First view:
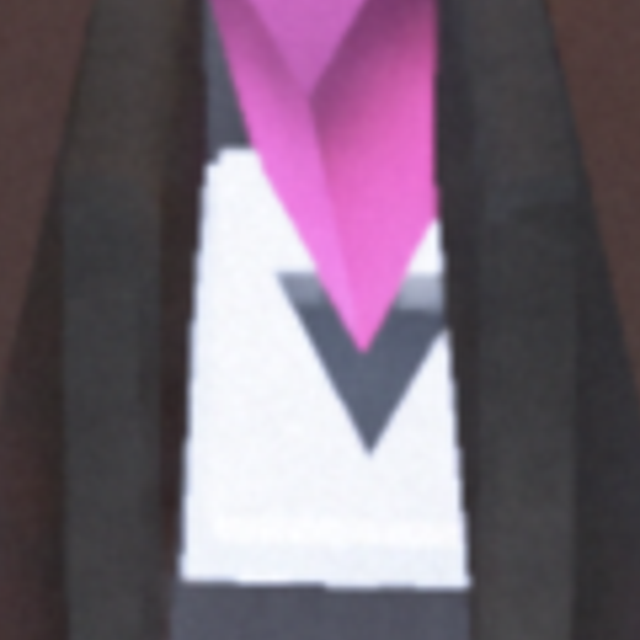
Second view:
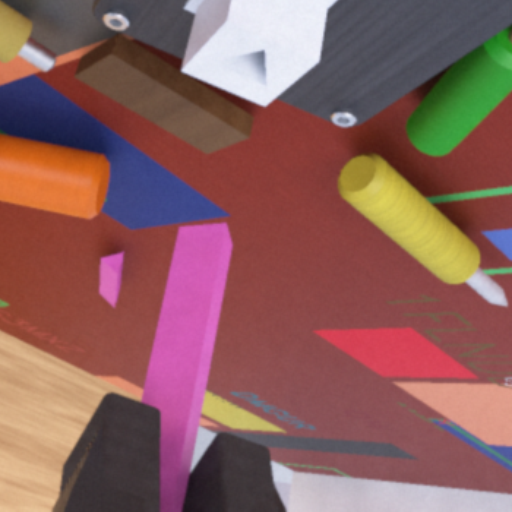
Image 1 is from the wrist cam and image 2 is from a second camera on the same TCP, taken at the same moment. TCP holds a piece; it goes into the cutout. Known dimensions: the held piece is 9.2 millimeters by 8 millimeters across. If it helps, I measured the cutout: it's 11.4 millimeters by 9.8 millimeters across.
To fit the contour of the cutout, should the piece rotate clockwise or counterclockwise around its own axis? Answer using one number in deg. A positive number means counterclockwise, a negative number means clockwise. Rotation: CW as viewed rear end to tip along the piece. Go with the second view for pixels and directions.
-1.8
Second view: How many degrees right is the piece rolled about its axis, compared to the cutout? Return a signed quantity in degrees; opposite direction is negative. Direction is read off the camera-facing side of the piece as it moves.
-1.8
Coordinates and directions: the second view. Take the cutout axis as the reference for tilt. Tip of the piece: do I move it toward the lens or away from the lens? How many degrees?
Away from the lens, 2.6°
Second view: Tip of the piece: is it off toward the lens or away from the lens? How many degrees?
Toward the lens, 2.6°
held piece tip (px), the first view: (362, 231)
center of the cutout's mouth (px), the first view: (372, 333)
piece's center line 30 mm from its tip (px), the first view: (330, 55)
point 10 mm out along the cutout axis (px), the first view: (369, 304)
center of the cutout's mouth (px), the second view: (247, 66)
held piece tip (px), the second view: (212, 231)
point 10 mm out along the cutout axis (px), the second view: (237, 115)
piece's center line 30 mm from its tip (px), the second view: (172, 435)
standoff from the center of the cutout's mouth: 31 mm
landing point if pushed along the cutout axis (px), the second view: (247, 66)
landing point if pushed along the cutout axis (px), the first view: (372, 332)
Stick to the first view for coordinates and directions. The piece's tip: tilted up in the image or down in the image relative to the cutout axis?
down
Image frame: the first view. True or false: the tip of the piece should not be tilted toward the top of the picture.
False
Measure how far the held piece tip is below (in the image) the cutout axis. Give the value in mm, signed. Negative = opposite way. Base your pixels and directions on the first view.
0
